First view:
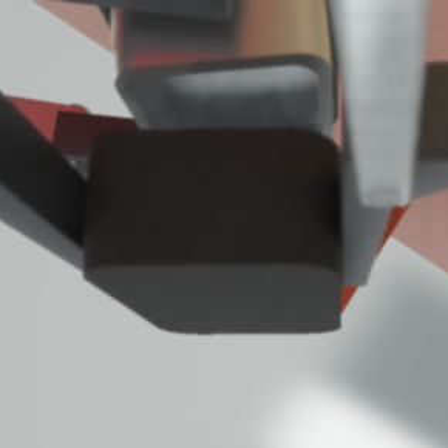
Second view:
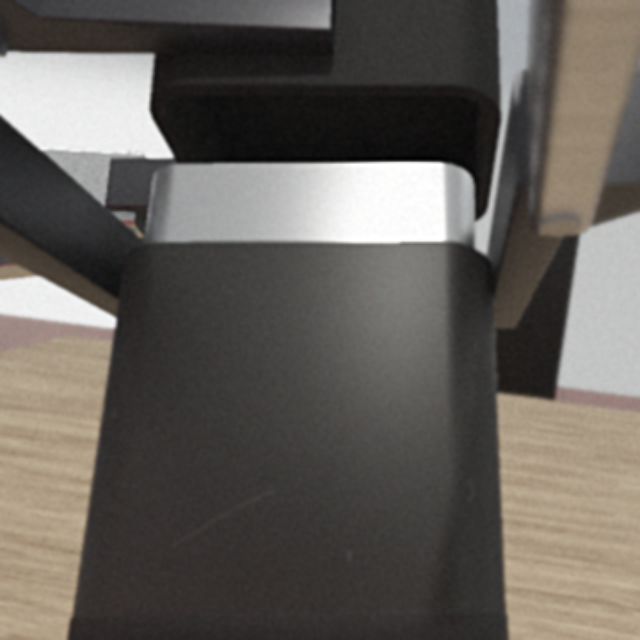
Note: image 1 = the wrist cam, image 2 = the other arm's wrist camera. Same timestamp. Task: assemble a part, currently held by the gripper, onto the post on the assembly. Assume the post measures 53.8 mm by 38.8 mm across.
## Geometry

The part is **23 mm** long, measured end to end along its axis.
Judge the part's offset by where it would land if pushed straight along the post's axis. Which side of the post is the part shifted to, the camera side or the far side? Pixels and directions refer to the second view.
The camera side, 2.8 mm.

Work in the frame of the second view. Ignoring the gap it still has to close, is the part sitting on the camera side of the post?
Yes

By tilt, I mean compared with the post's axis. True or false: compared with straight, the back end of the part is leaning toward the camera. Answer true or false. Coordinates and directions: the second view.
true

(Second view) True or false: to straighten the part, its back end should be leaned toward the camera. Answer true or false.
false

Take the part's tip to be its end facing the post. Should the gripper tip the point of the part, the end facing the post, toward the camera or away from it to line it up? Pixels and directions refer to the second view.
Toward the camera

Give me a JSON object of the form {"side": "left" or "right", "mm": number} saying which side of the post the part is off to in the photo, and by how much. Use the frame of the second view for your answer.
{"side": "right", "mm": 1.6}

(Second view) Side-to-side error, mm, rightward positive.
1.6 mm
